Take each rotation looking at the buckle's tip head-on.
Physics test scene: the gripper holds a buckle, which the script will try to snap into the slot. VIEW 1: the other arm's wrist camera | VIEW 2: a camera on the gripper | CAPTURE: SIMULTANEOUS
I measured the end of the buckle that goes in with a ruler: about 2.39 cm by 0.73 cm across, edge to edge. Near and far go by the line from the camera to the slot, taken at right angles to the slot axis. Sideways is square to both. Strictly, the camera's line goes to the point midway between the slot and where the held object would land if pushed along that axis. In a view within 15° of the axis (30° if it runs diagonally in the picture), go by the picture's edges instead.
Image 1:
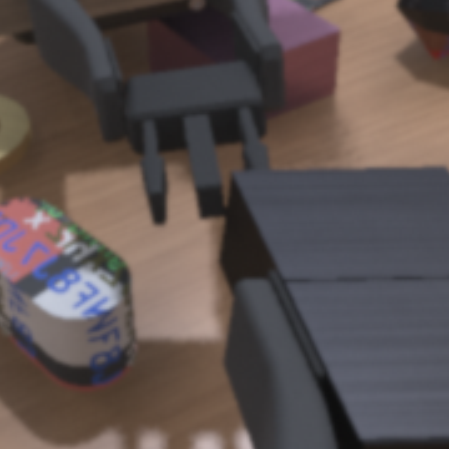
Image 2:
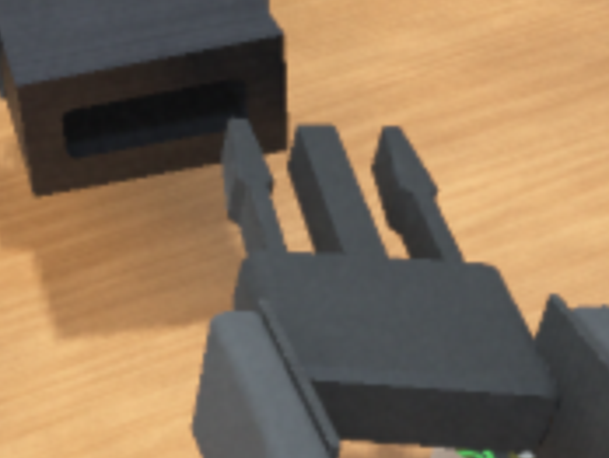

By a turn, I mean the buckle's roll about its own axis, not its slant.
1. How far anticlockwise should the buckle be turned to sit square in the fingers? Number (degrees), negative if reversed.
0
